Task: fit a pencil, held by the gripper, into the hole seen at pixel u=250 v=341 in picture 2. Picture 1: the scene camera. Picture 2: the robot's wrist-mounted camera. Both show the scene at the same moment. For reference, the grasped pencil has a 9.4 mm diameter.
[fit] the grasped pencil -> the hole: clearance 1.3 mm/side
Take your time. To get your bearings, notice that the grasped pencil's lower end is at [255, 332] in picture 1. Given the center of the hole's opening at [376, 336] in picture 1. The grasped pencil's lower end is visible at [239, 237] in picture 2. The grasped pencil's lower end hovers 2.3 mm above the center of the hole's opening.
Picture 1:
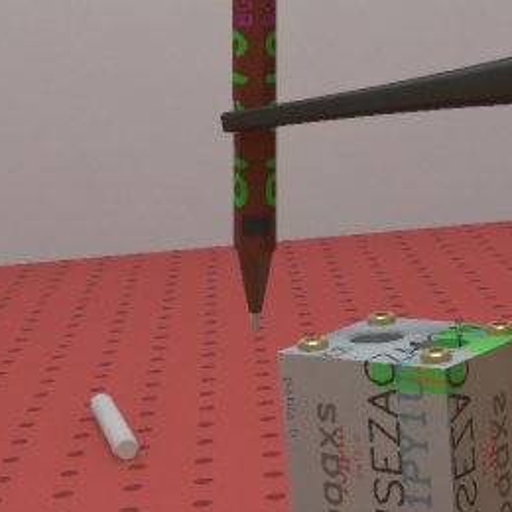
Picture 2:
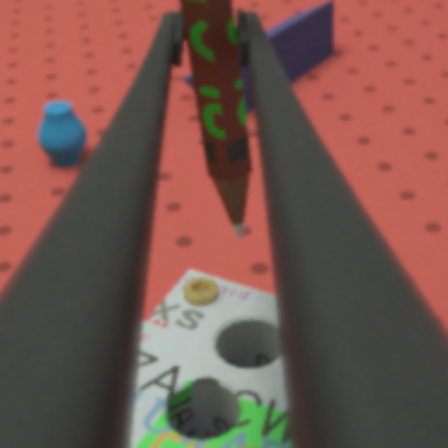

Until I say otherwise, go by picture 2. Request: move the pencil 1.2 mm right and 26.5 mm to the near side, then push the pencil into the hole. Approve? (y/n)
No. Tilt the pencil's top 4° right and 6° to the far side, pivoting on its leading end. Then make that move, and slide it straight in.
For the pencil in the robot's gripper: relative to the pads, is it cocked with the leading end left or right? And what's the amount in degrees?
7° right
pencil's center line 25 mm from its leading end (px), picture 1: [255, 221]
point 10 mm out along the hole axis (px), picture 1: [373, 291]
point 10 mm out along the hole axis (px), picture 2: [248, 301]
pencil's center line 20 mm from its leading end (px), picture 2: [228, 160]
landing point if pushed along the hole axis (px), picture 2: [240, 246]
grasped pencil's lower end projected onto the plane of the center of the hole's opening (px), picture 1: [256, 342]
